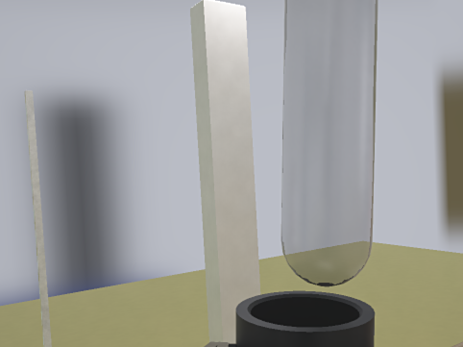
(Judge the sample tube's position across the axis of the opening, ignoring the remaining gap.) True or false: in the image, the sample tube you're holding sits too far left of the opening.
False
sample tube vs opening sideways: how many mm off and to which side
3.9 mm, right
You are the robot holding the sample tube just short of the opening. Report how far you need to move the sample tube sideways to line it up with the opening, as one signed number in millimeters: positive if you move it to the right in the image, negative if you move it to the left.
-3.9 mm
